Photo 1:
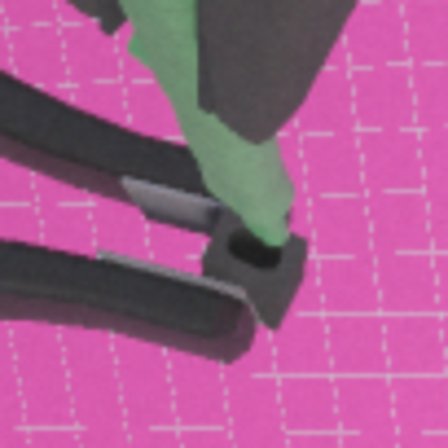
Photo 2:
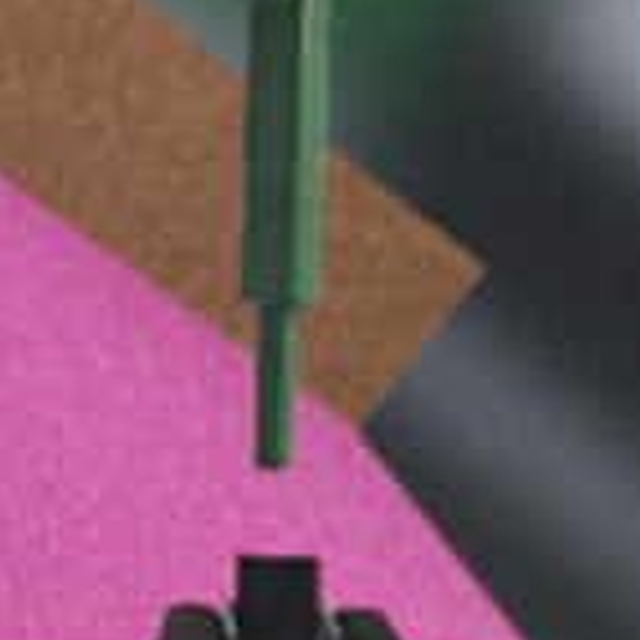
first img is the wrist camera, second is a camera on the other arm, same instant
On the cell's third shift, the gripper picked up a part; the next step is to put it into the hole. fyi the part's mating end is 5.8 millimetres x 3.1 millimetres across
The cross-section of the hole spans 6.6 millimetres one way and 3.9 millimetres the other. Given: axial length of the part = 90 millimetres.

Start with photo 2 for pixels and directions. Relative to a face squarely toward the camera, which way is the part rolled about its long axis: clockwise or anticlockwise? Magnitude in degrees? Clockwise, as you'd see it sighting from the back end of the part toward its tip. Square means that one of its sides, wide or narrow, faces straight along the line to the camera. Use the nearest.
Hard to tell from this view: somewhere between 30 deg clockwise and 5 deg anticlockwise. A closer look or another angle would help.

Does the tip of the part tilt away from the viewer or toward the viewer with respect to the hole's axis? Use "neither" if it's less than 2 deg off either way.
away

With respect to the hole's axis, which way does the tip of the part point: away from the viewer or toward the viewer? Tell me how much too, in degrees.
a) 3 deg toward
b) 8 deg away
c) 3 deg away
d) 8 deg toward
b
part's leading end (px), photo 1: (266, 226)
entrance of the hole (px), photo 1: (254, 249)
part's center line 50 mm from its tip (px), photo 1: (202, 70)
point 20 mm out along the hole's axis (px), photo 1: (255, 209)
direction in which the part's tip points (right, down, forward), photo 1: [0.12, 0.21, 0.97]
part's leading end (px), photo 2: (273, 470)
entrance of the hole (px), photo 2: (280, 557)
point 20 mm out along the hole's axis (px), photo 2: (290, 352)
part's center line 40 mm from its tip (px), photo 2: (287, 46)
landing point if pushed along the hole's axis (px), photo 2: (268, 557)
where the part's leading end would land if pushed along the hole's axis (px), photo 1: (266, 242)

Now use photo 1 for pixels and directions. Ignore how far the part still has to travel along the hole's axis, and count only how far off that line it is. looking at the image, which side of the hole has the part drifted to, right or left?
right
